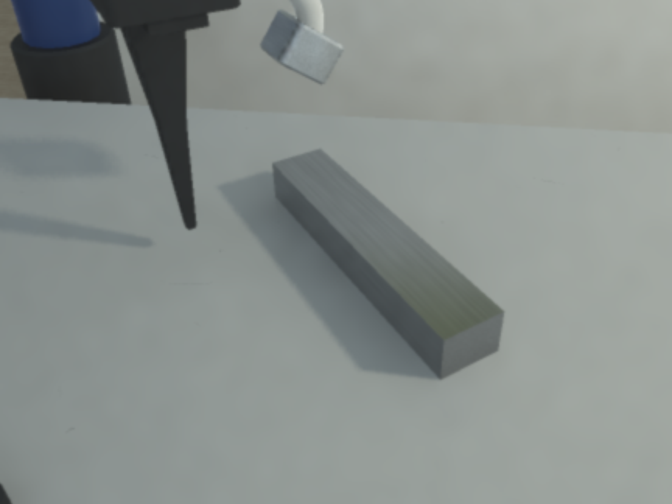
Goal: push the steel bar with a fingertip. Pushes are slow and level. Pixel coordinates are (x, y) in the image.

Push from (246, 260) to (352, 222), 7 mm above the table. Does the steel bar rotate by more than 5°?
Yes
